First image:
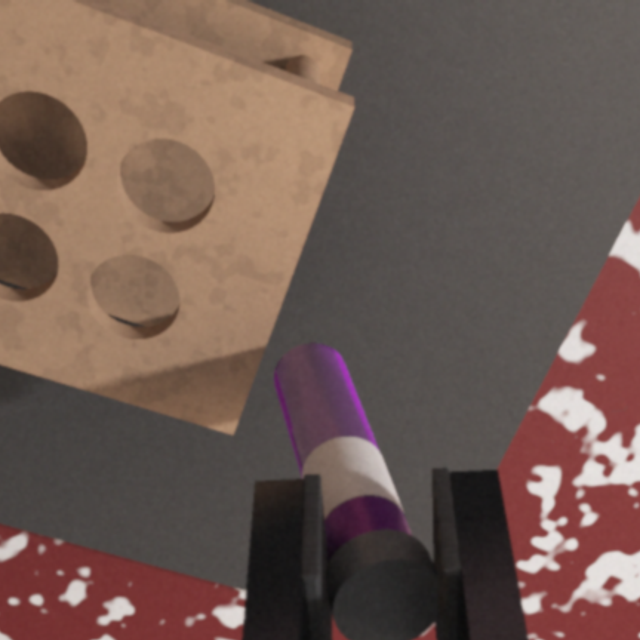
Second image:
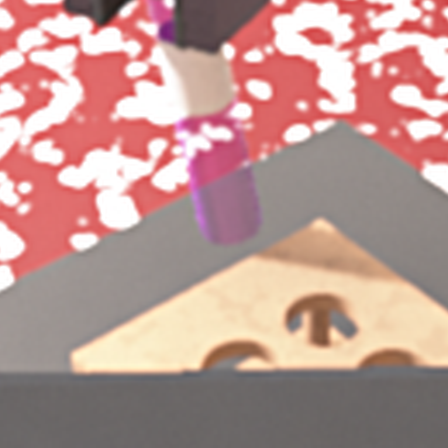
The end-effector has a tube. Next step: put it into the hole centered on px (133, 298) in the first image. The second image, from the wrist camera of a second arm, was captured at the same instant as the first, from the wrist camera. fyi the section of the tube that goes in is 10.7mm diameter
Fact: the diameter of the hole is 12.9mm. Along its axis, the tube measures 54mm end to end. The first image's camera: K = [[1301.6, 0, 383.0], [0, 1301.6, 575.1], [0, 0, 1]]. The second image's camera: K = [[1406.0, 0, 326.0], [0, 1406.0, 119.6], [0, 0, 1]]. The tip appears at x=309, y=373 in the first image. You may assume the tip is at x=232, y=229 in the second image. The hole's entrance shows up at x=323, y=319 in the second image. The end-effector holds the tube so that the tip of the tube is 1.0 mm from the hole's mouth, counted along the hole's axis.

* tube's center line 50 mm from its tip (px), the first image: x=380, y=582
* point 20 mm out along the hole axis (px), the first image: x=114, y=369
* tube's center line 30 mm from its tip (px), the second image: x=199, y=81
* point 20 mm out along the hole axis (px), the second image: x=324, y=224
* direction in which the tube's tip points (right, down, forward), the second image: [0.15, 0.85, 0.51]
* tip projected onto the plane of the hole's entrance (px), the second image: x=232, y=233
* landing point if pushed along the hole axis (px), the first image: x=309, y=369

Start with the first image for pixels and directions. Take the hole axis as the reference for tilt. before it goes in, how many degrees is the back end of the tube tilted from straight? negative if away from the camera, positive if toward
+3°

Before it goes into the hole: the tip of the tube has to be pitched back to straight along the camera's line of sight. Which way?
Toward the lens

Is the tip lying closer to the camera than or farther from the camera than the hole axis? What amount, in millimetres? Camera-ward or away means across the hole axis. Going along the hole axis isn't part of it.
farther, 6.8 mm

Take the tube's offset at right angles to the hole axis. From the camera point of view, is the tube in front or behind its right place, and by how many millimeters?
Behind, 6.8 mm

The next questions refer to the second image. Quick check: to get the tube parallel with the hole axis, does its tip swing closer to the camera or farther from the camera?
farther
